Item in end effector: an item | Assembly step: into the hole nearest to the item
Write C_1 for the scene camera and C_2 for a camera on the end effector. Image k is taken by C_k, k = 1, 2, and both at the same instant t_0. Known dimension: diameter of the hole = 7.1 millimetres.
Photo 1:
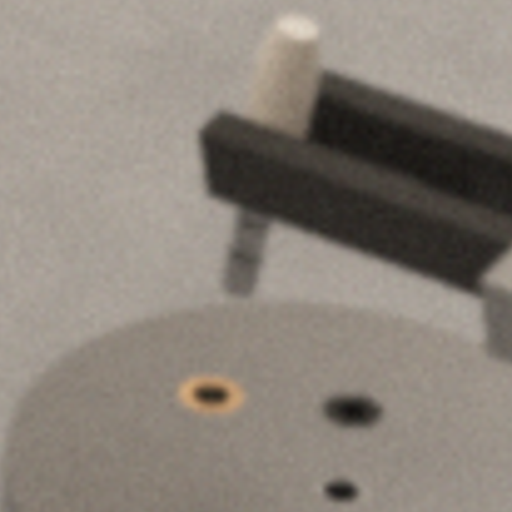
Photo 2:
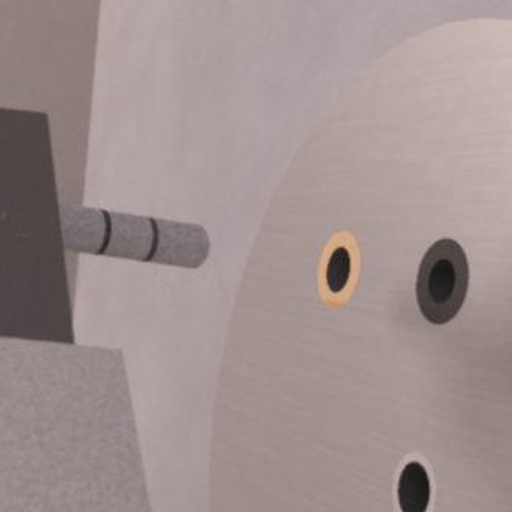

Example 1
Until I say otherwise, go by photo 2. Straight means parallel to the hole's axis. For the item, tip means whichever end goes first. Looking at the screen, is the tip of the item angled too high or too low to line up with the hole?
Too high
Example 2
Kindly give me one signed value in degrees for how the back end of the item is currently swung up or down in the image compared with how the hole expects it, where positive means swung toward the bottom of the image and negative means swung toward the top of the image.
+4°
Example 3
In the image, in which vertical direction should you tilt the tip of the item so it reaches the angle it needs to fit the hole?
Down
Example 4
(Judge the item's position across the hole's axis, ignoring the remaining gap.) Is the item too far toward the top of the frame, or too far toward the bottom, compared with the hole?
Too far toward the bottom
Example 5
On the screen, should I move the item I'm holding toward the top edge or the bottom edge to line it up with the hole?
top
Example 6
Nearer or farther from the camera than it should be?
nearer
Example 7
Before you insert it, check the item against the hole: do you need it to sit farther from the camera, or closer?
Farther
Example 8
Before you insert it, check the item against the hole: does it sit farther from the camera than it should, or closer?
Closer
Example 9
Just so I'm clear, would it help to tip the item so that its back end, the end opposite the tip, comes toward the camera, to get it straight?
No
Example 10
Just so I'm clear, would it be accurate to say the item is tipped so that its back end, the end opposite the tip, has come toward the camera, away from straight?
Yes
